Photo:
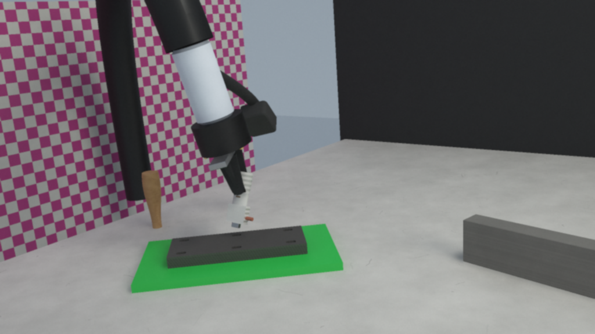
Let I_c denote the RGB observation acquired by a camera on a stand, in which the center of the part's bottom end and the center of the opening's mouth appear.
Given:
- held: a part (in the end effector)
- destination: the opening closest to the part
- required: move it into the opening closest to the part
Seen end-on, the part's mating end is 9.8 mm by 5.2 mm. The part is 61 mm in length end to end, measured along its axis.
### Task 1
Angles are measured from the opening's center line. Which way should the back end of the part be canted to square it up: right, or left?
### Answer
It should be canted left.

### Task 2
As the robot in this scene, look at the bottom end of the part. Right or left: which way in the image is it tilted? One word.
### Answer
left

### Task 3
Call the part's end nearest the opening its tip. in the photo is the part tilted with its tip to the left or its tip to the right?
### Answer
left

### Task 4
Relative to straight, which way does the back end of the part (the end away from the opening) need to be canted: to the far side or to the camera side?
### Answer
Camera side
